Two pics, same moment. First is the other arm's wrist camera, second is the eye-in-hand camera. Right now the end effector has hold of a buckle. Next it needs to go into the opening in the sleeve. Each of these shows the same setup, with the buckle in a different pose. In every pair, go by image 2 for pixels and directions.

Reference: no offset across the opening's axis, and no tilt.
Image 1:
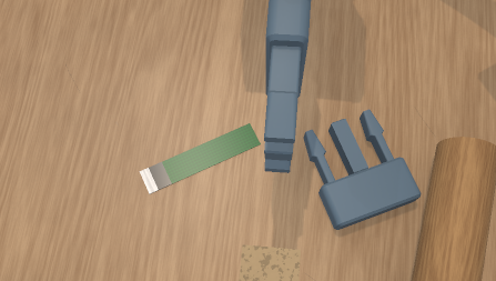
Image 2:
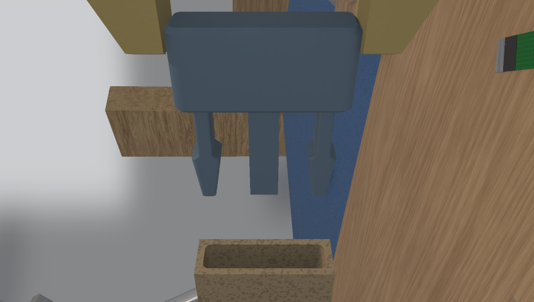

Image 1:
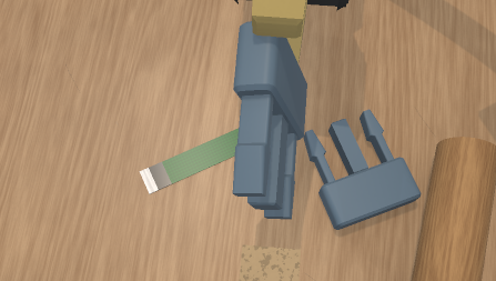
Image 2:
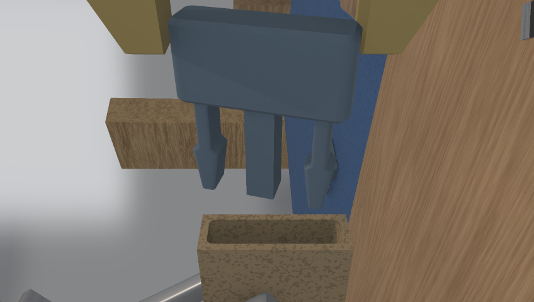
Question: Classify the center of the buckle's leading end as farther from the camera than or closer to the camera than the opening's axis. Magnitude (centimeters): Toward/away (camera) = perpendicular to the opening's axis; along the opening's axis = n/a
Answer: farther, 0.23 cm

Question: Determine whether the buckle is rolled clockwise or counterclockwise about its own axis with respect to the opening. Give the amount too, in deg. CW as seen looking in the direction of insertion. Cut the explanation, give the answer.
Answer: clockwise, 16°

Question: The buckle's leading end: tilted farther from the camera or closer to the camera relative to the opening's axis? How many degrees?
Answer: 0°

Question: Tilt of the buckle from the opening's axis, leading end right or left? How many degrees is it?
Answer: 0°

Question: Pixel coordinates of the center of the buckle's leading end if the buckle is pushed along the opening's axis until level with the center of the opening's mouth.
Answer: [264, 224]

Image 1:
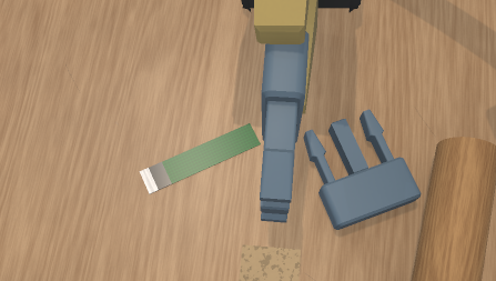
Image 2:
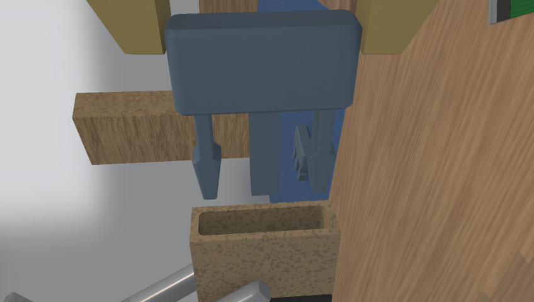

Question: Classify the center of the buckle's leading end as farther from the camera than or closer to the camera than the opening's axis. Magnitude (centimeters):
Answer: closer, 0.01 cm

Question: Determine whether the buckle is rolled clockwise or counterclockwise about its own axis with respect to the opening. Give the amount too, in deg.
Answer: 0°

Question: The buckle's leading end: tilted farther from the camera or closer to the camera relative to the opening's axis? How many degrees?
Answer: 0°

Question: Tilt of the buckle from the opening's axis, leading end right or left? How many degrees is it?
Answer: 0°

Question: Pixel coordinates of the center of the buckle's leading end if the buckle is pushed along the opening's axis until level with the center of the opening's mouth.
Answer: [264, 220]
